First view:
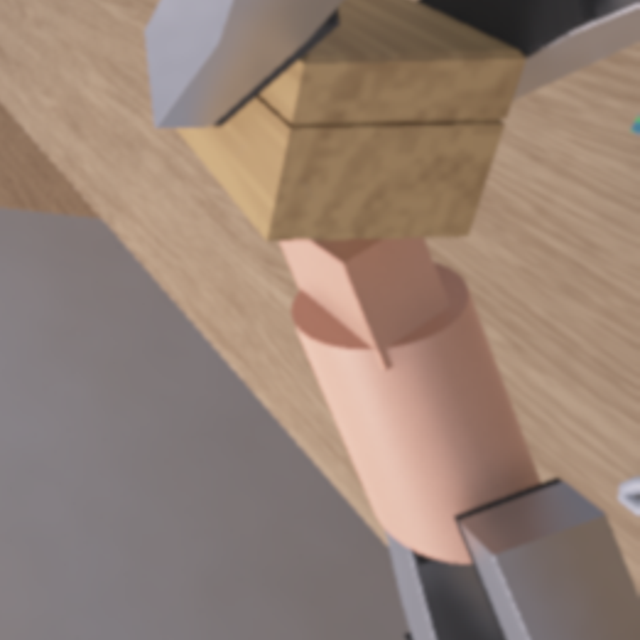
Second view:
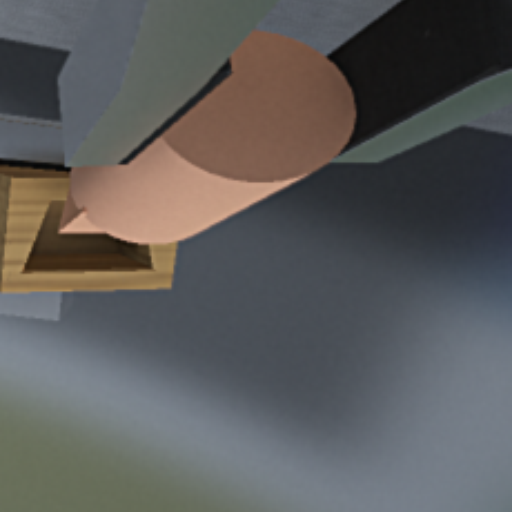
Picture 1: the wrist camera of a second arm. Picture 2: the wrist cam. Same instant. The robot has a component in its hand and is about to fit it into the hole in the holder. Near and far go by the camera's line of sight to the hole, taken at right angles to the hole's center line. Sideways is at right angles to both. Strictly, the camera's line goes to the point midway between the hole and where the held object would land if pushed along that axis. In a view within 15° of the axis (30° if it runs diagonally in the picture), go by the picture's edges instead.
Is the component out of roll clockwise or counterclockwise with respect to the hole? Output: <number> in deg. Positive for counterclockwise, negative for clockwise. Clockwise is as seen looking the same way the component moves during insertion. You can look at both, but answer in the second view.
0

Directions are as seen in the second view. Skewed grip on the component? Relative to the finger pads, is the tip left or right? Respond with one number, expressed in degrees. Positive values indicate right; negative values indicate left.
0

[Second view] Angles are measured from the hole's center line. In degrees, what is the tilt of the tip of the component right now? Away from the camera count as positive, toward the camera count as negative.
+21°

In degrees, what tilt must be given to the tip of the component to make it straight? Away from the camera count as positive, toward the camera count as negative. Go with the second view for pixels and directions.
-21°

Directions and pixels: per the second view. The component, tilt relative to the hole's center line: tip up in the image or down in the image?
down

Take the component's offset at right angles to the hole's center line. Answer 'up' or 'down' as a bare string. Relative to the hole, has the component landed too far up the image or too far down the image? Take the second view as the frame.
up

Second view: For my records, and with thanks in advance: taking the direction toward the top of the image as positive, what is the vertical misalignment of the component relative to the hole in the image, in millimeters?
+7.9 mm

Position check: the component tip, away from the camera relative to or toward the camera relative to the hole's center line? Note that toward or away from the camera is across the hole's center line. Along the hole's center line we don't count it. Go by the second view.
toward
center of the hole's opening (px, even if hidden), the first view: (296, 168)
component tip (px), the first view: (341, 219)
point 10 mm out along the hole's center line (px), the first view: (283, 228)
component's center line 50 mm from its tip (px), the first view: (449, 486)
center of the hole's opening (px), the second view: (94, 235)
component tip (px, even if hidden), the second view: (120, 204)
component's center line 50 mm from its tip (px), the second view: (242, 111)
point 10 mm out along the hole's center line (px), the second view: (120, 245)
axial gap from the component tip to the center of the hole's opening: 8.6 mm
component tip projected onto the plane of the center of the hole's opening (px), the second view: (97, 197)
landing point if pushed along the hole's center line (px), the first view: (354, 167)
